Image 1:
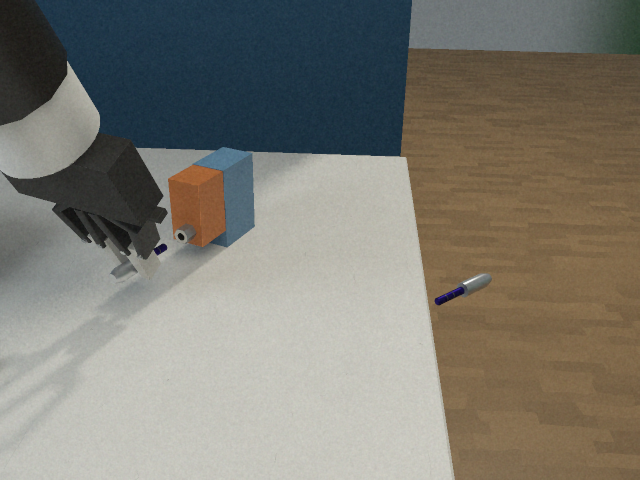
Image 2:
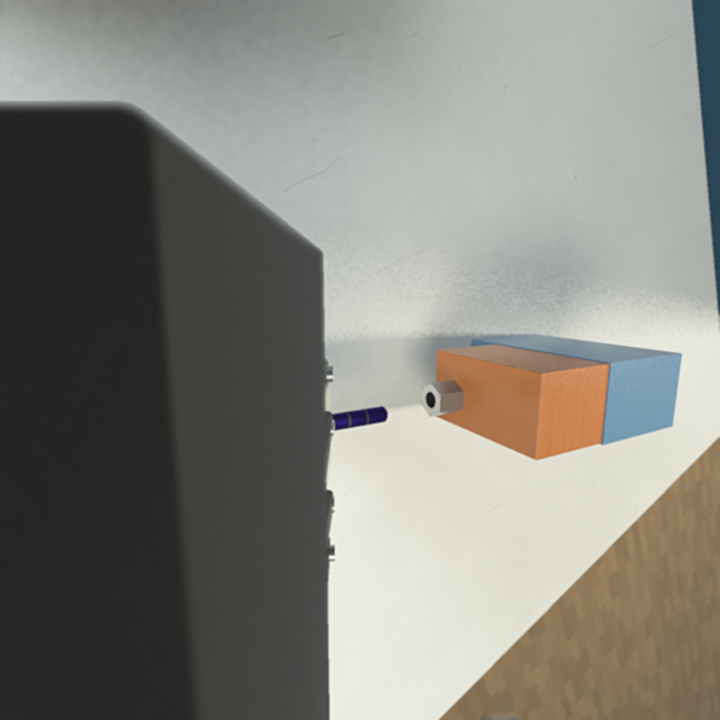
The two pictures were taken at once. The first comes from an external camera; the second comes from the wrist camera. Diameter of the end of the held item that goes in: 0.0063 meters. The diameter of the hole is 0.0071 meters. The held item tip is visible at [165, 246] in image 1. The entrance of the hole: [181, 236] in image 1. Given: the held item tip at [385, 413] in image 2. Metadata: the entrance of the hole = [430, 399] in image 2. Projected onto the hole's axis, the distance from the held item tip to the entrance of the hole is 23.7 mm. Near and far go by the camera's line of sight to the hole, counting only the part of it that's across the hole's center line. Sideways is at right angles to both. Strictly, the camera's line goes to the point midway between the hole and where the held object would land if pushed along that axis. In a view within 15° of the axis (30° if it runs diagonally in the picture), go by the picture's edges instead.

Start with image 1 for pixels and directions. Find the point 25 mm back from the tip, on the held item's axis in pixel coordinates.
[144, 259]
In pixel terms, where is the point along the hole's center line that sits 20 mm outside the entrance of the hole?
[166, 246]
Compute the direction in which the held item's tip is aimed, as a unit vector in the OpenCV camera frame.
[0.46, -0.39, 0.80]
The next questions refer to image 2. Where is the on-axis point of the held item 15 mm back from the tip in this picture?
[350, 419]
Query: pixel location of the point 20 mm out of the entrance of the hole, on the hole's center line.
[389, 406]
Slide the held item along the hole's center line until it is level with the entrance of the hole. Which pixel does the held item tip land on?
[434, 405]
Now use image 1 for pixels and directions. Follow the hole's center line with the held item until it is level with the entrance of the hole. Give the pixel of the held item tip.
[182, 234]
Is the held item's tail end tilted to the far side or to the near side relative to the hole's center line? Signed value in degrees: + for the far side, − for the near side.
-1
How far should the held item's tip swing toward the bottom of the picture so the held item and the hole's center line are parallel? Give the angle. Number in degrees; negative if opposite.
-2
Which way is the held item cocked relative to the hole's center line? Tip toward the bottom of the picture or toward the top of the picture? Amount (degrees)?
down, 2°
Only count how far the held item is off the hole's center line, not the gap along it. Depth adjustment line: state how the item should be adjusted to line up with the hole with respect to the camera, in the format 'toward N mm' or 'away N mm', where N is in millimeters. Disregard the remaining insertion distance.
away 3.2 mm
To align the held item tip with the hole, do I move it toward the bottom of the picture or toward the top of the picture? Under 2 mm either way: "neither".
neither
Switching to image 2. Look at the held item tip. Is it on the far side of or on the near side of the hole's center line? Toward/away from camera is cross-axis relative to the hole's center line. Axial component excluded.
near side
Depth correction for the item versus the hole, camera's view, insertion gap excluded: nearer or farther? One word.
farther
